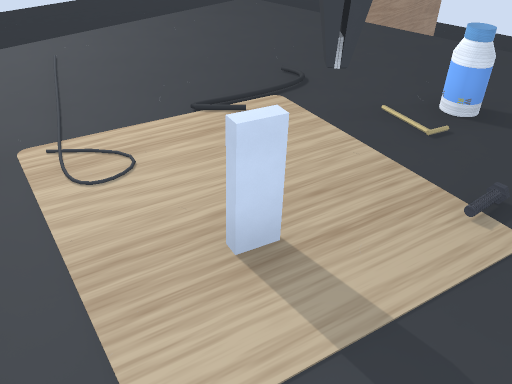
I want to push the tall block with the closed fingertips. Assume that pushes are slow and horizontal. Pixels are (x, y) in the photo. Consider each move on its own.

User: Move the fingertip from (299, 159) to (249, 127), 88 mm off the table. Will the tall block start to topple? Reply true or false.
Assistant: true

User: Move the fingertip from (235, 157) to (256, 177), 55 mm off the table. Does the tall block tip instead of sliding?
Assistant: Yes.

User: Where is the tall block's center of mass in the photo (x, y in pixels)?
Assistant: (255, 183)
